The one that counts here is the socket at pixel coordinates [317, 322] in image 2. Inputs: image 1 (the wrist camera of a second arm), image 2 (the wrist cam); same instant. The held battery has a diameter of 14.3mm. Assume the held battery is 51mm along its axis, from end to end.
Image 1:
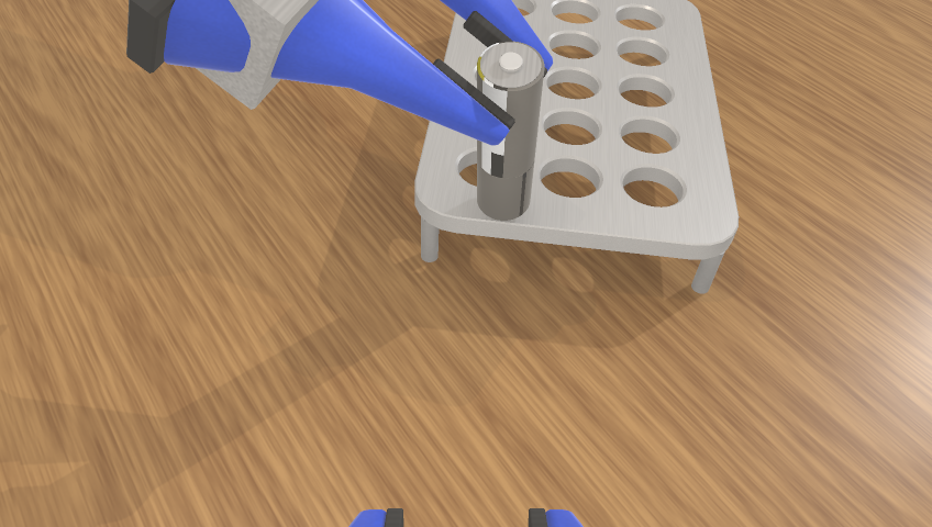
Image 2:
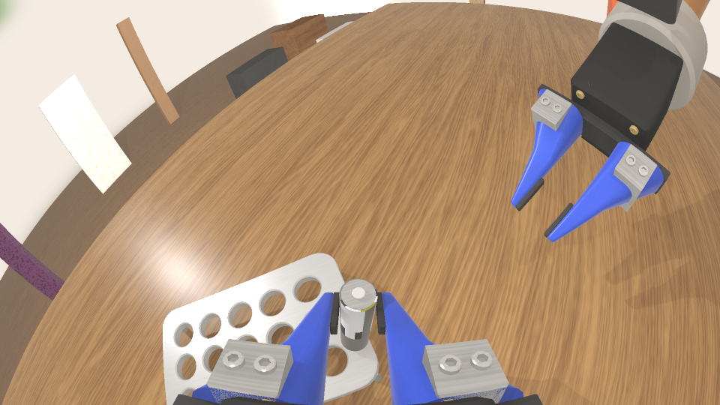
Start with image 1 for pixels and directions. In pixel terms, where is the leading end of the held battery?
(503, 198)

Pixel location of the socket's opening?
(570, 175)

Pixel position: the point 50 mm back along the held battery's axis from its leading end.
(510, 64)

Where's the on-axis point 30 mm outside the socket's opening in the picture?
(587, 85)

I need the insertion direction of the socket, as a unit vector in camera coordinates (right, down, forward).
[-0.05, 0.68, 0.73]

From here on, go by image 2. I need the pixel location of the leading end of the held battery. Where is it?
(354, 338)

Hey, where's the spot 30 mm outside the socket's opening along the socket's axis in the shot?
(298, 301)

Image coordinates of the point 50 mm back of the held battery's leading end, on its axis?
(358, 294)

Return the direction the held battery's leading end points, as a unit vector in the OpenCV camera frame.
[-0.04, 0.72, 0.69]

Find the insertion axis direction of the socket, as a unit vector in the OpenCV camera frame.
[0.20, 0.67, 0.72]

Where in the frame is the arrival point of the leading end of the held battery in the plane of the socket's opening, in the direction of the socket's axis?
(355, 339)

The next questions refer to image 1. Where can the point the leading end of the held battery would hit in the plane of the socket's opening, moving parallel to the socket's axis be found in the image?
(502, 206)

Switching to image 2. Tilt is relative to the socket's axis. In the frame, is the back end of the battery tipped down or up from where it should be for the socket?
up

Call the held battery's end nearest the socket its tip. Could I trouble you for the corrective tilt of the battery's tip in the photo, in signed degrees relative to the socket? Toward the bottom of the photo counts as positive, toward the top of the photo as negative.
-3°

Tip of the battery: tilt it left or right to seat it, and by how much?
Right by 13°

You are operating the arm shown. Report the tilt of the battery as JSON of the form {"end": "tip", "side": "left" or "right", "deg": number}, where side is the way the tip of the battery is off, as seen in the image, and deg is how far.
{"end": "tip", "side": "left", "deg": 13}

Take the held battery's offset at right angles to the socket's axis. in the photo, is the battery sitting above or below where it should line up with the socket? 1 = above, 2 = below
2

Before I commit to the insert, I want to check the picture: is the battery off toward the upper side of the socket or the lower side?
It's off toward the lower side in the picture.

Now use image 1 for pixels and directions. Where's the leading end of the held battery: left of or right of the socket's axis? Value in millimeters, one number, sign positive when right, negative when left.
-17.1

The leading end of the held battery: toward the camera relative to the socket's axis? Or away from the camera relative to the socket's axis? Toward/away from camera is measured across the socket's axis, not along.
Toward

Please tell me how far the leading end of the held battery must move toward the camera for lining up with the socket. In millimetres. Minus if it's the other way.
-16.8

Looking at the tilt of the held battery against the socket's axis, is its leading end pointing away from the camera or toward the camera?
Away

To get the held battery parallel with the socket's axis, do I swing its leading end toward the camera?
Yes
